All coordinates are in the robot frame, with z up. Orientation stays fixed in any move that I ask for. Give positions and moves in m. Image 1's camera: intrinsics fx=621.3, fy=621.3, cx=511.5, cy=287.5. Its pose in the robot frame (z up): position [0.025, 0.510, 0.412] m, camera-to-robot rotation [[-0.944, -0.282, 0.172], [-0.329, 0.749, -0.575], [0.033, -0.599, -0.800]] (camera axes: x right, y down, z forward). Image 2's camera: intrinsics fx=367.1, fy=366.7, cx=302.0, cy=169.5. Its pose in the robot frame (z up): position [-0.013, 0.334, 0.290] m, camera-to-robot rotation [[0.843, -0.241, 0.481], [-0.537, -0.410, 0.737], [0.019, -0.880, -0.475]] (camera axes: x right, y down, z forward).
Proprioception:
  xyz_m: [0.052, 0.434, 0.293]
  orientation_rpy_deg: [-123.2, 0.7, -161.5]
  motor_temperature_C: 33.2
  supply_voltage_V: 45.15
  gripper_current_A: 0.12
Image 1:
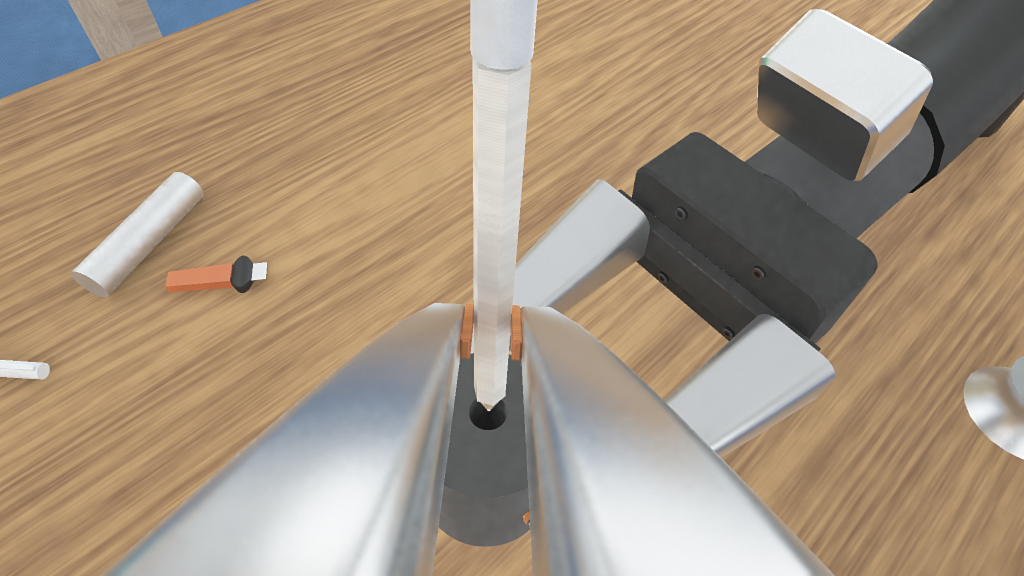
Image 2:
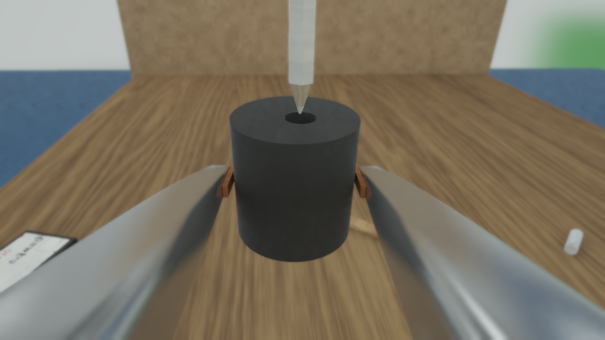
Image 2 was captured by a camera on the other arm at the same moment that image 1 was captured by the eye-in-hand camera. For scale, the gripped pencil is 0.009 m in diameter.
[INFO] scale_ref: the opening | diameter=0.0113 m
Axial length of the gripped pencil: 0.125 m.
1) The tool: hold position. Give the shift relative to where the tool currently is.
[0.000, 0.000, 0.000]
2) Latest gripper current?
0.12 A
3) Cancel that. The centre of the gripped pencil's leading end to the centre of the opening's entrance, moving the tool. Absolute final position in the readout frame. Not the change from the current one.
[0.052, 0.434, 0.291]
